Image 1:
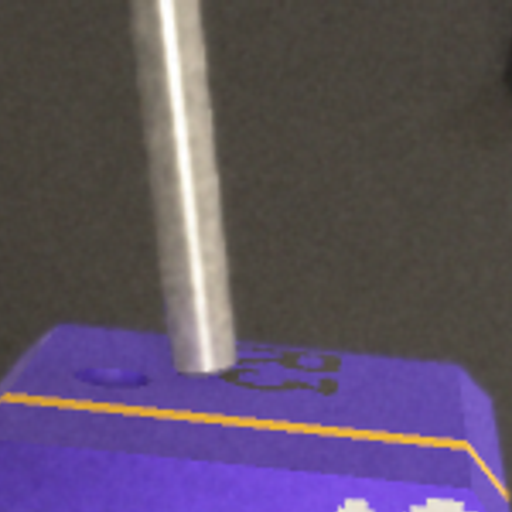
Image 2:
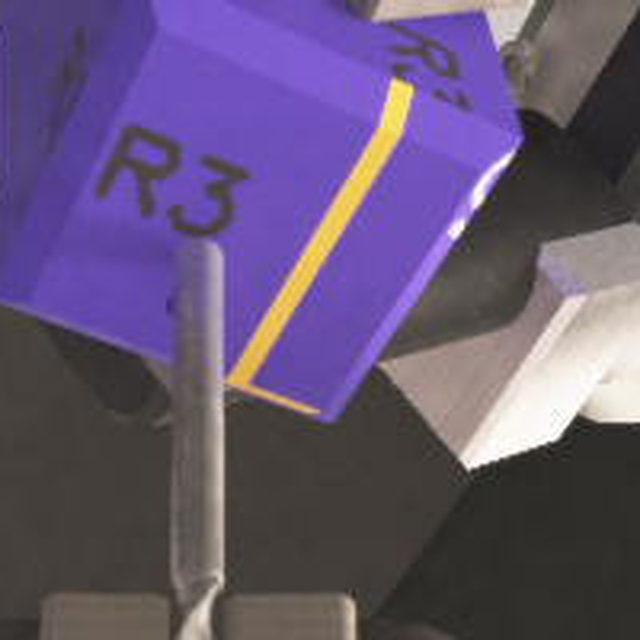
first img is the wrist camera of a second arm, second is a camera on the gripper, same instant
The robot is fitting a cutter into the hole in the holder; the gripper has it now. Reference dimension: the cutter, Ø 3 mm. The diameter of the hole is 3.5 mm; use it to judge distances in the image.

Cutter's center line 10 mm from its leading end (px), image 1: (178, 138)
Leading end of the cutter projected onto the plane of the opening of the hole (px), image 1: (204, 378)
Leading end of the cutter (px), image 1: (205, 370)

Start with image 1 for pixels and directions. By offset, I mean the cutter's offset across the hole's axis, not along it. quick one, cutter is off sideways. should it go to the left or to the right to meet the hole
to the left

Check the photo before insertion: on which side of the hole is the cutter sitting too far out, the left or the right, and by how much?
The right, 4 mm

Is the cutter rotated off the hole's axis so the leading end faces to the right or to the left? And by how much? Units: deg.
11° right

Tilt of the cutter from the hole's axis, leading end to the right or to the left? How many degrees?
11° right
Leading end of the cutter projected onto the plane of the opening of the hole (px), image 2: (197, 249)
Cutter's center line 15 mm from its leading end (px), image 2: (197, 440)
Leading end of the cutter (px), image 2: (197, 252)

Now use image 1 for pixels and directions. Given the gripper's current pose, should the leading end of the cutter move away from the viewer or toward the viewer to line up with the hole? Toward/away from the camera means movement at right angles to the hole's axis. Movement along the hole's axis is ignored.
Toward
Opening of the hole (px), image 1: (112, 377)
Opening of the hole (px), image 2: (193, 308)
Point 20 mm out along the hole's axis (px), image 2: (213, 517)
